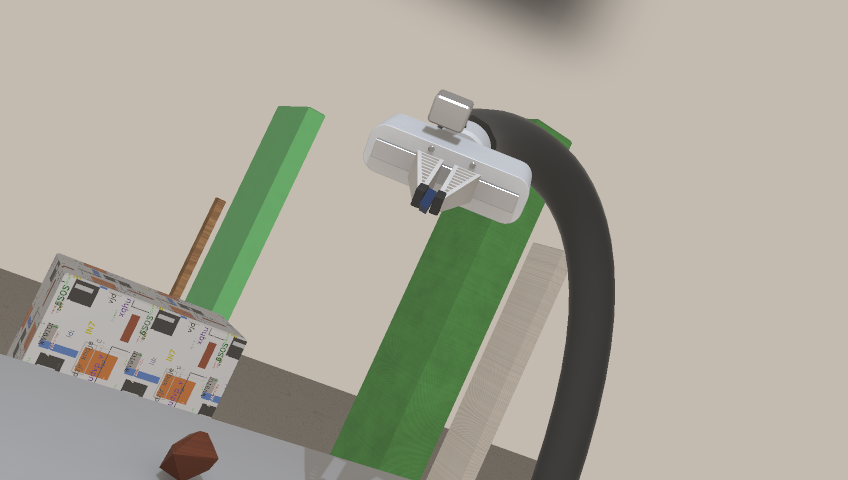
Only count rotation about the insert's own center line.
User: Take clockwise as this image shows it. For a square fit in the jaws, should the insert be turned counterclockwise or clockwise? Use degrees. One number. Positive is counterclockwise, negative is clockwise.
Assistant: 8

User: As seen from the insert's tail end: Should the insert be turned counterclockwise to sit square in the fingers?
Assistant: No

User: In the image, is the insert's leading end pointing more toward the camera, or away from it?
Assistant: Toward

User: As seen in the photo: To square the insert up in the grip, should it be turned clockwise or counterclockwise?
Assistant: Counterclockwise
